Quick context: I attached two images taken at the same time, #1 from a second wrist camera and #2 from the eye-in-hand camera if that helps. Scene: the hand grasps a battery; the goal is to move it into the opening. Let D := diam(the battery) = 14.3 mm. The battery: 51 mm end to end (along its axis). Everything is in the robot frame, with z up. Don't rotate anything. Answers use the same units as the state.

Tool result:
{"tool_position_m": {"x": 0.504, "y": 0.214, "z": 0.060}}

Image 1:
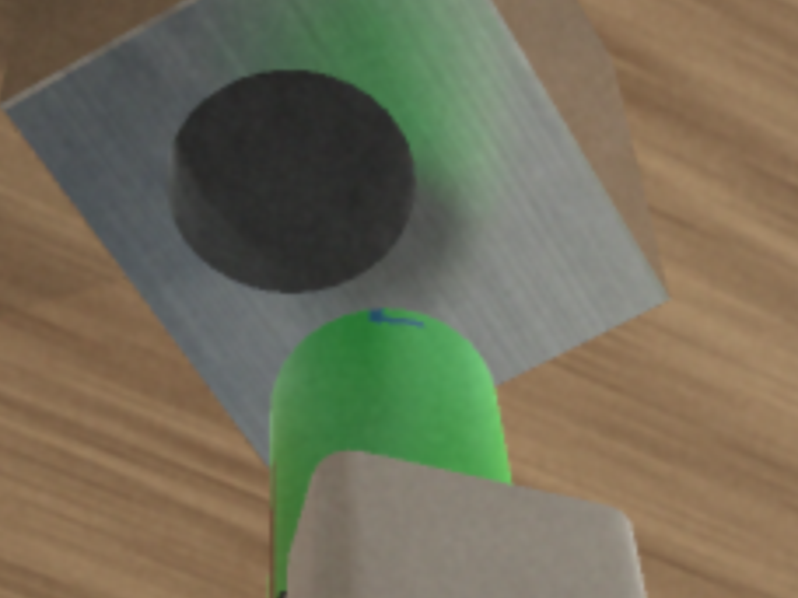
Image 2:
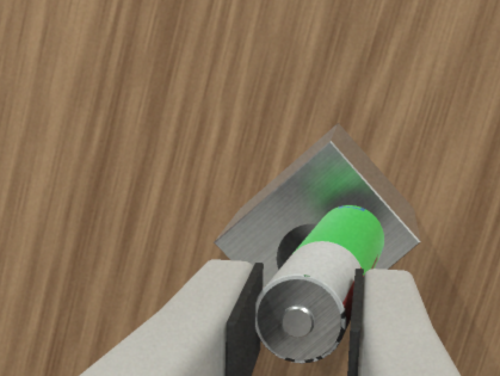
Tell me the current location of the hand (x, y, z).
{"x": 0.504, "y": 0.214, "z": 0.060}

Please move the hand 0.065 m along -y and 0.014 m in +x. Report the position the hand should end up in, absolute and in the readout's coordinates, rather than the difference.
{"x": 0.518, "y": 0.149, "z": 0.060}
